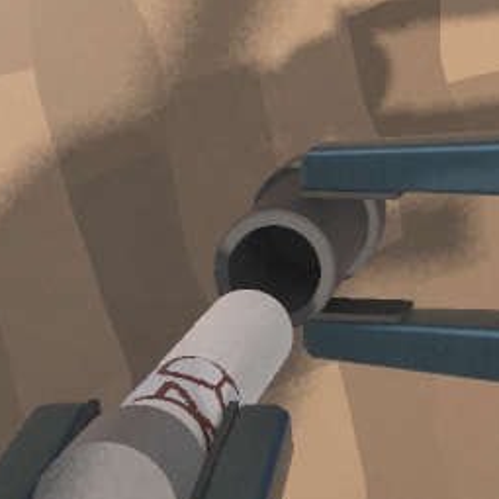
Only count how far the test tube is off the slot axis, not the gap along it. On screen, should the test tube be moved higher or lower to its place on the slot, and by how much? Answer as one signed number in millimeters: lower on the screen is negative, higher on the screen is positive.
+4 mm
